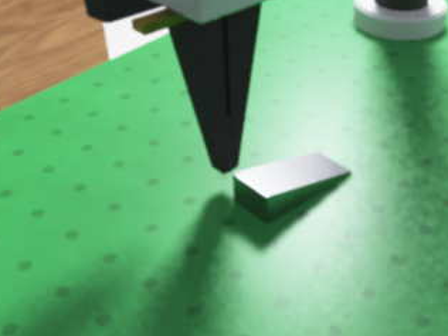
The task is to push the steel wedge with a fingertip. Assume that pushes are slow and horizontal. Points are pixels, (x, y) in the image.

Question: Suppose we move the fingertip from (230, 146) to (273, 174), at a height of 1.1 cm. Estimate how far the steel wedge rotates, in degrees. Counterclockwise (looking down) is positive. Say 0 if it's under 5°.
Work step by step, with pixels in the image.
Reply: In the image, it goes mostly right.
The center of mass is at (283, 184).
The push's line passes through the center of mass.
Pushing right, through the center of mass, slides it with almost no turn.
Answer: 0
